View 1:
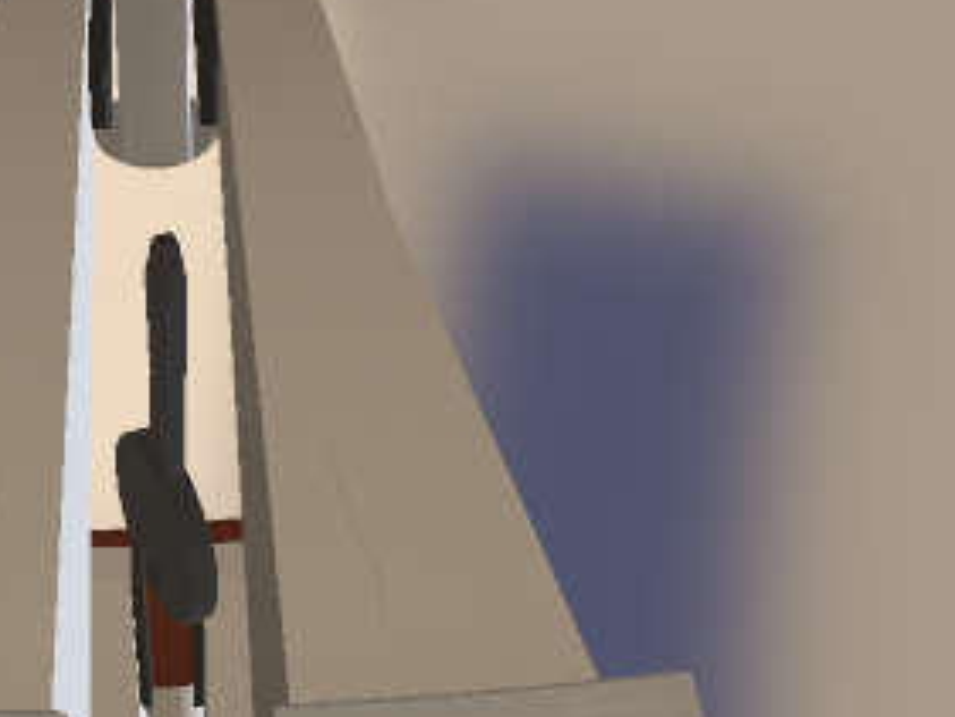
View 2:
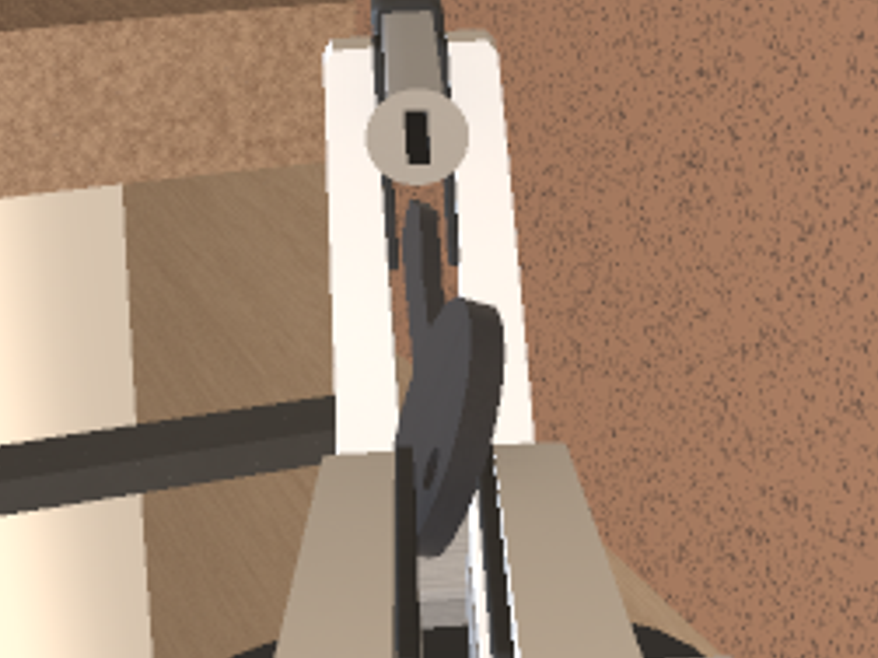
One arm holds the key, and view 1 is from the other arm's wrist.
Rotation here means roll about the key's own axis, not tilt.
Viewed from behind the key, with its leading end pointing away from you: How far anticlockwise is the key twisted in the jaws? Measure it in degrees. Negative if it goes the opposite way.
-22
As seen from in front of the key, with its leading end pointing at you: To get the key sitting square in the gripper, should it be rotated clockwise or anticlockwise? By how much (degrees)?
Clockwise, 22°
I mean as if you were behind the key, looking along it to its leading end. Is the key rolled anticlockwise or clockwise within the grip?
Clockwise
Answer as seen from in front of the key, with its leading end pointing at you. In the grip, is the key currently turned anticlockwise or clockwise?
Anticlockwise
